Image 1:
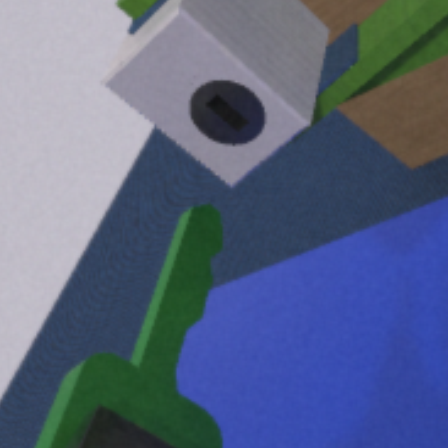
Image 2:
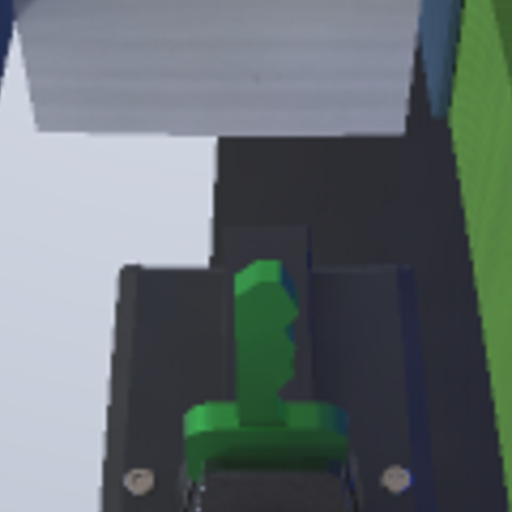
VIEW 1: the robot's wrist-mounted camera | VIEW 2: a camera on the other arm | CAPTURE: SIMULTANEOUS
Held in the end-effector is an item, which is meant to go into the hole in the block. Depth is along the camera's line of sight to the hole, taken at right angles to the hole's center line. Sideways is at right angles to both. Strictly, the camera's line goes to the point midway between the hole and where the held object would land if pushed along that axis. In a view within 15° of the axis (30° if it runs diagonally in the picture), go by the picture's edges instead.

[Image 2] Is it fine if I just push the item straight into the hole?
Not yet. Shift the item 0.8 mm left and 2.6 mm farther from the camera. Then guide it straight in.

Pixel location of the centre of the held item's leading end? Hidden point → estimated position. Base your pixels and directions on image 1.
(209, 212)

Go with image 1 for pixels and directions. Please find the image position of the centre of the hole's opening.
(227, 113)

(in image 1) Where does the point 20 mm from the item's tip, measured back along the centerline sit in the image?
(179, 308)

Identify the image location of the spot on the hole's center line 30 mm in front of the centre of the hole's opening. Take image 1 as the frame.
(191, 223)

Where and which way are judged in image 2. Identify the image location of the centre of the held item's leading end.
(268, 270)

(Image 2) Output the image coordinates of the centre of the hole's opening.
(261, 57)

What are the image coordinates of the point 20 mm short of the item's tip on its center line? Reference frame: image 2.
(267, 364)

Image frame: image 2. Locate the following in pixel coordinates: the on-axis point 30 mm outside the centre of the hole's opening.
(260, 255)

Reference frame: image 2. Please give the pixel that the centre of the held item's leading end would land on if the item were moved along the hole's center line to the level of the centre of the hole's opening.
(271, 82)

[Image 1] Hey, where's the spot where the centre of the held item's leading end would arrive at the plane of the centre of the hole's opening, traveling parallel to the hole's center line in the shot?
(241, 107)
